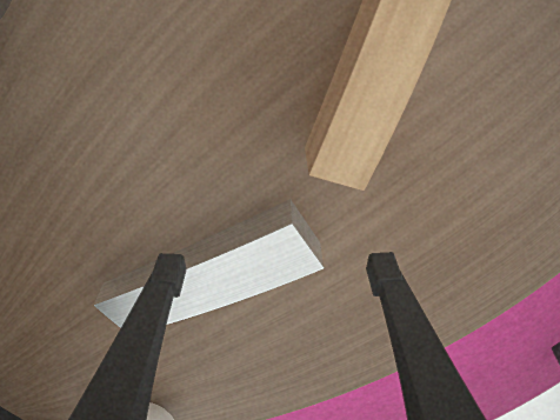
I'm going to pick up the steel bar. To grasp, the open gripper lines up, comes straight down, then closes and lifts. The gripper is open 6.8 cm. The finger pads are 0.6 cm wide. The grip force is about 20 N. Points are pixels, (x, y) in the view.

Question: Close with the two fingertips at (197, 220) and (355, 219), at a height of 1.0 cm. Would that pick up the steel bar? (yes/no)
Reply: no
